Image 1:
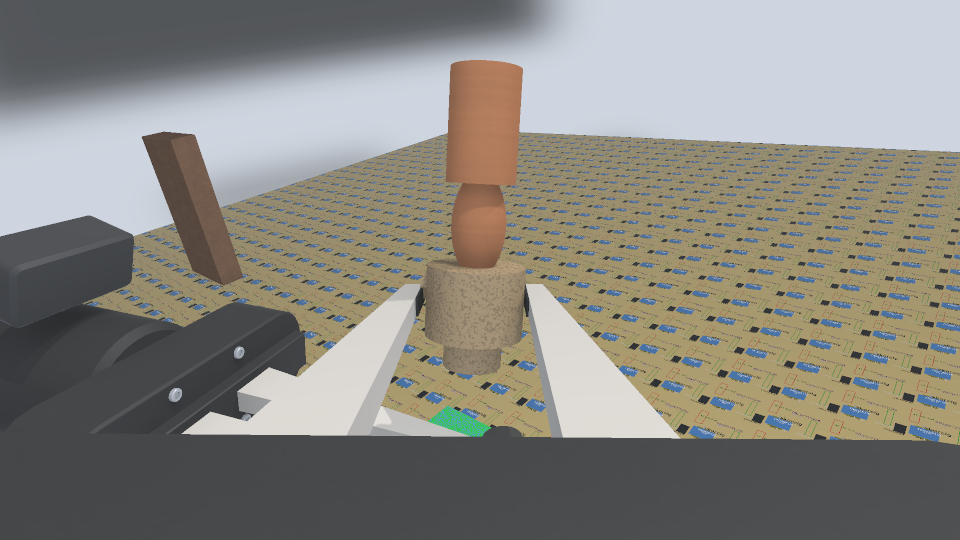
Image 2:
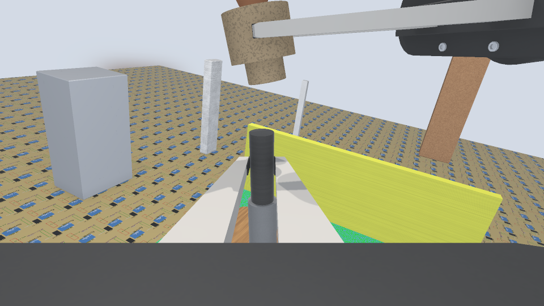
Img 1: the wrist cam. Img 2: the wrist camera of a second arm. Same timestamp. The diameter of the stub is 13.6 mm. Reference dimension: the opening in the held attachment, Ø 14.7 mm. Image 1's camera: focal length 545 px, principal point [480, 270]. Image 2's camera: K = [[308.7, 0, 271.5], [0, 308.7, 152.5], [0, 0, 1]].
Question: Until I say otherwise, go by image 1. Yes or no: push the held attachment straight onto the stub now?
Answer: No. Swing the held attachment's tail end 7° left and 8° to the near side, pivoting on its leading end. Move the held attachment 0.0085 m right and 0.0009 m to the far side. Then slide it straight on.
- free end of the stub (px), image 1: [502, 437]
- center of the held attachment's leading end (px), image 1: [471, 365]
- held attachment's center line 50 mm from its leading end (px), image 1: [479, 208]
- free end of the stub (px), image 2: [261, 132]
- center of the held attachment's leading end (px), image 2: [267, 81]
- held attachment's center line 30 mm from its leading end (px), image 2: [255, 14]
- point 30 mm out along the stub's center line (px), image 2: [260, 75]
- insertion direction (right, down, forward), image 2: [0.00, 0.93, 0.37]
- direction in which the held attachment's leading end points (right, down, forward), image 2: [0.17, 0.94, 0.30]
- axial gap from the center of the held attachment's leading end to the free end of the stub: 0.0285 m
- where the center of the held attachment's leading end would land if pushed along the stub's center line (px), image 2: [267, 137]
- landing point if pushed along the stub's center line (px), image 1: [477, 440]
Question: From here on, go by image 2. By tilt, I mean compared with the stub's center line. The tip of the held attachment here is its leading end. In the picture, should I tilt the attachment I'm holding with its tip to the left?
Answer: Yes
